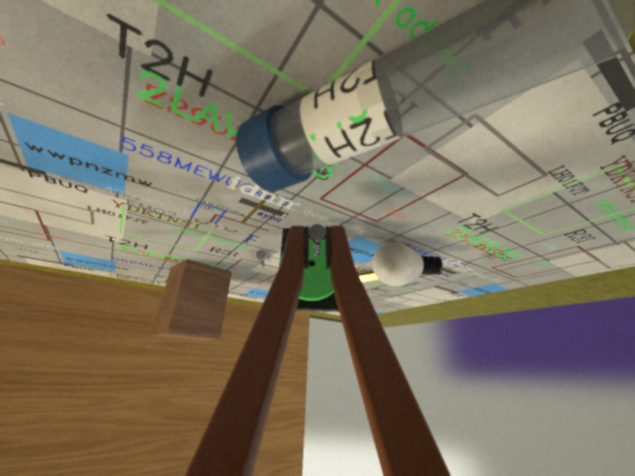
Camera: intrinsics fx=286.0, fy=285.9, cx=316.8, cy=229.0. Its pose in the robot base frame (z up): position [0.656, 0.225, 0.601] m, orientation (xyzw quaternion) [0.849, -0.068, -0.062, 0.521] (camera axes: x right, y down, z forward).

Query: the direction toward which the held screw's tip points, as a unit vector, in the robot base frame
[-0.18, -0.98, 0.00]

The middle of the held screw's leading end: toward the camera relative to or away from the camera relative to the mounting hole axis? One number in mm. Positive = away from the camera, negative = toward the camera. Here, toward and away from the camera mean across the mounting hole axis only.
0.2

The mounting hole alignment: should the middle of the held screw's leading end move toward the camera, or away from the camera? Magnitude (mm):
0.2 mm toward

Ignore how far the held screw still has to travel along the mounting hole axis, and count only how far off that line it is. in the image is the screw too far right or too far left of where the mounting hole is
too far right

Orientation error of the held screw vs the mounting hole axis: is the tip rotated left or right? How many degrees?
0 degrees

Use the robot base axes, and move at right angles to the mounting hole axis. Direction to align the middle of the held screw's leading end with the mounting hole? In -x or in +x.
-x

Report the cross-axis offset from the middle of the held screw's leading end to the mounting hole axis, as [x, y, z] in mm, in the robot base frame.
[-2.6, 0.5, 0.3]
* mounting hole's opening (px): (311, 262)
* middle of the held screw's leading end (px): (317, 253)
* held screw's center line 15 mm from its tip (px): (317, 240)
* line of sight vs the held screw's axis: 22 degrees
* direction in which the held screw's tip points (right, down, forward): [0.00, 0.45, 0.89]
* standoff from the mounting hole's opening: 11.6 mm
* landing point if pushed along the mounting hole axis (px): (317, 262)
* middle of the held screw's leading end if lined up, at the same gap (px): (311, 253)
